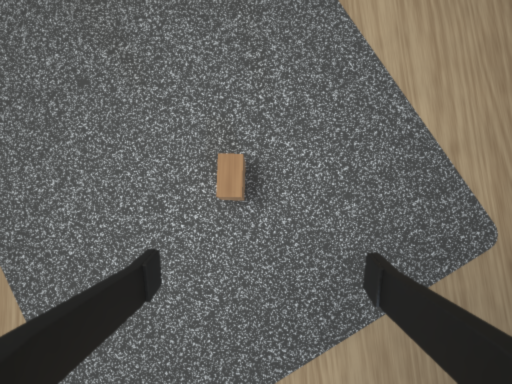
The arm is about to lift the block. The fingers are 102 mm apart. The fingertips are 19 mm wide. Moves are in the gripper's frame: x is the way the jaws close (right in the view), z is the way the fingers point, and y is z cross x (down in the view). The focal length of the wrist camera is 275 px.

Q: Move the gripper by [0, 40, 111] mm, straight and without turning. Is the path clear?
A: No

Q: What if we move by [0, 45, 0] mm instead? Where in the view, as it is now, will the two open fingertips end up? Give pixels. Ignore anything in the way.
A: [167, 341] and [356, 346]

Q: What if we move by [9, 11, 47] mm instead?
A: [200, 247] and [351, 250]

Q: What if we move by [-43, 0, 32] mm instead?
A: [110, 240] and [274, 242]

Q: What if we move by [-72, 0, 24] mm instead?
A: [55, 244] and [225, 247]

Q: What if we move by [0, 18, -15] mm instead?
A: [152, 316] and [372, 321]

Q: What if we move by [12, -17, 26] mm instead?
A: [195, 218] and [373, 220]

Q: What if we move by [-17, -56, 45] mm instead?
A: [153, 147] and [319, 148]
